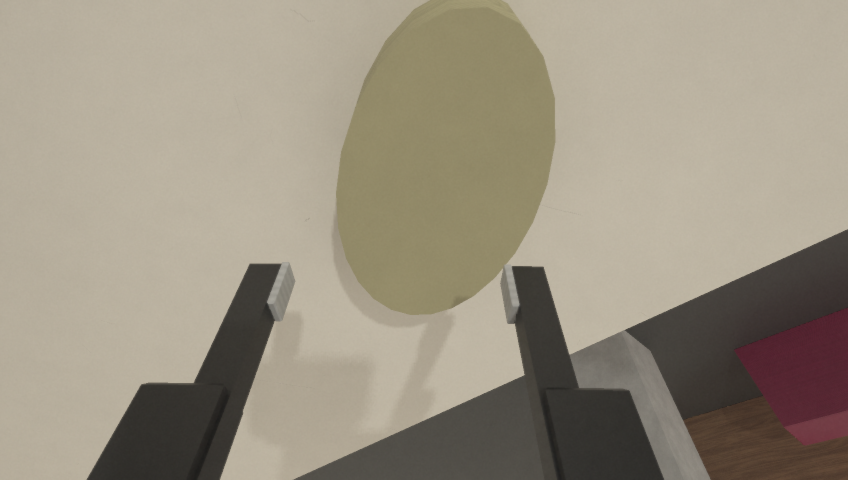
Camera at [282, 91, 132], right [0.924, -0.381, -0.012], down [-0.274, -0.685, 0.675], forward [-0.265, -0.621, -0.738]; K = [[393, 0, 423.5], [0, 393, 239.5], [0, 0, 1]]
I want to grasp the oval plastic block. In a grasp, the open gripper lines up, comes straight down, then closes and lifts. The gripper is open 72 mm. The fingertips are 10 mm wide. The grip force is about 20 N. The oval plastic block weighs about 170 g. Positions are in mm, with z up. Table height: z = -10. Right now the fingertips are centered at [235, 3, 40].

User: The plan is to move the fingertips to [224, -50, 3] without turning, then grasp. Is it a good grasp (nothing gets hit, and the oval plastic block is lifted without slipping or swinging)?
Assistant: No.

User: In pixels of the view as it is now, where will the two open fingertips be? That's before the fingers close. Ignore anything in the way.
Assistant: [355, 287] and [498, 289]

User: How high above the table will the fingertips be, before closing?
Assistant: 13 mm
